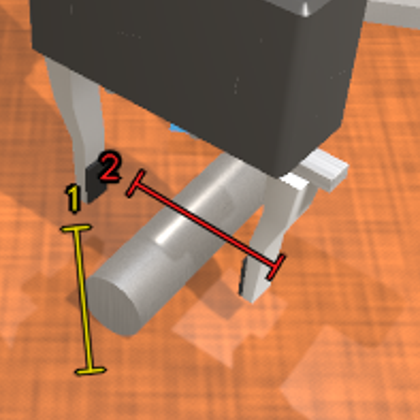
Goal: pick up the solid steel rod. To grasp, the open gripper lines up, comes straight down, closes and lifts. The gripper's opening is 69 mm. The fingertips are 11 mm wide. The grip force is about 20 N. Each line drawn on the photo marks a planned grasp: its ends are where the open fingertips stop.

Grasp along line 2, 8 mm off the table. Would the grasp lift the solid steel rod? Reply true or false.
true
